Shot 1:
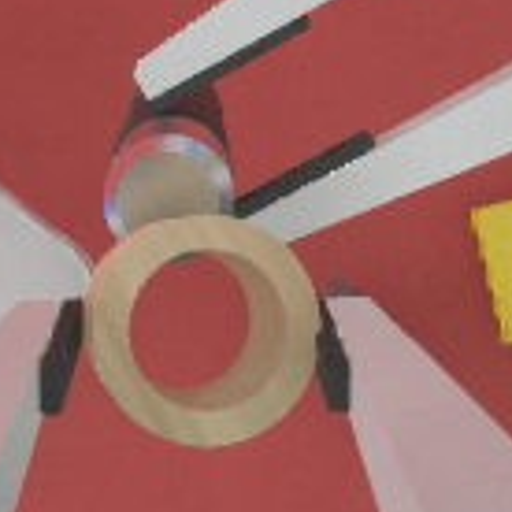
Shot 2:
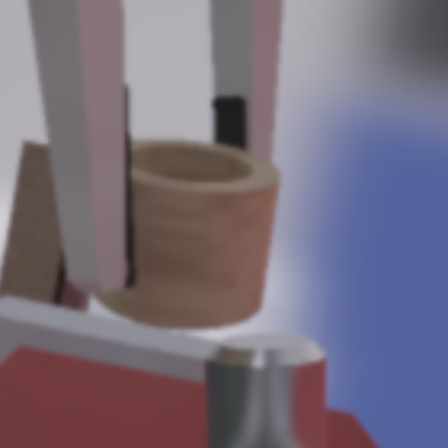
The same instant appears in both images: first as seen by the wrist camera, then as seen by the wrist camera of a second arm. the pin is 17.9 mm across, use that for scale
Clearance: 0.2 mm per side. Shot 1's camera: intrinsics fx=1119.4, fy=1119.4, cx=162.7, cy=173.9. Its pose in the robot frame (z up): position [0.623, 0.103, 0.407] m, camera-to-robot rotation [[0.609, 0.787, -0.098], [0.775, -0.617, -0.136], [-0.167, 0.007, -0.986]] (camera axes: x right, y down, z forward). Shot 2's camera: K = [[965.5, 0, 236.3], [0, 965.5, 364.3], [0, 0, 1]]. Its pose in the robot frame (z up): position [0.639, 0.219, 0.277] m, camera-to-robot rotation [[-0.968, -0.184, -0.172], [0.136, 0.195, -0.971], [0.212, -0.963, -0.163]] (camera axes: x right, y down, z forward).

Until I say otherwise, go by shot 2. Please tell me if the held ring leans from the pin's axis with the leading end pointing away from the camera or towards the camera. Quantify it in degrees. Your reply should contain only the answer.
16° away
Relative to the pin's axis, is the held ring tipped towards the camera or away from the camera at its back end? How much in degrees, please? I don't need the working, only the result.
16° towards
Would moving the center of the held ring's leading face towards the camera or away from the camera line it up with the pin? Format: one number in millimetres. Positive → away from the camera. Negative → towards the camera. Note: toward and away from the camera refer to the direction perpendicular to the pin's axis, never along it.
-6.1
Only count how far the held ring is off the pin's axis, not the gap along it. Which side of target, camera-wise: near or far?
Far.
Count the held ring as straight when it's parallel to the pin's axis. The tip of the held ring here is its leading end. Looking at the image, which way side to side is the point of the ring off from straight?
Left
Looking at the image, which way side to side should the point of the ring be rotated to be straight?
Right
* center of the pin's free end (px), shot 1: (168, 202)
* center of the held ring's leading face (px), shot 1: (181, 318)
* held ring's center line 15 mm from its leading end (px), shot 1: (200, 326)
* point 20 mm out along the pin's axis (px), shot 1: (165, 238)
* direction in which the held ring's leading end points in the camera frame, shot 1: [-0.14, 0.07, 0.99]
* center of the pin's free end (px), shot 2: (265, 340)
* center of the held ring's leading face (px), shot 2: (177, 294)
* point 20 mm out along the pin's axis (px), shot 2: (264, 203)
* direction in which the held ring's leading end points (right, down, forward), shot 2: [-0.12, 0.89, 0.45]
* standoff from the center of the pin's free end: 6.3 mm
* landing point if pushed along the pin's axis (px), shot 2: (178, 335)
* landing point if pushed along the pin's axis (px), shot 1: (182, 304)
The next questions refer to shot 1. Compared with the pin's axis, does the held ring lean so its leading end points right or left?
left
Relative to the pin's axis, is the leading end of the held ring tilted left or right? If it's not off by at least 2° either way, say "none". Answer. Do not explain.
left
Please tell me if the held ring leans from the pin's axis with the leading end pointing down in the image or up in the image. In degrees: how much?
14° down
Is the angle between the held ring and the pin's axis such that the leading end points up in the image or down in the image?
down
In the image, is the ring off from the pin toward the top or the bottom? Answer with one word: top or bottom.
bottom
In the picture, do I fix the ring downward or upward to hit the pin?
Fix it upward in the picture.
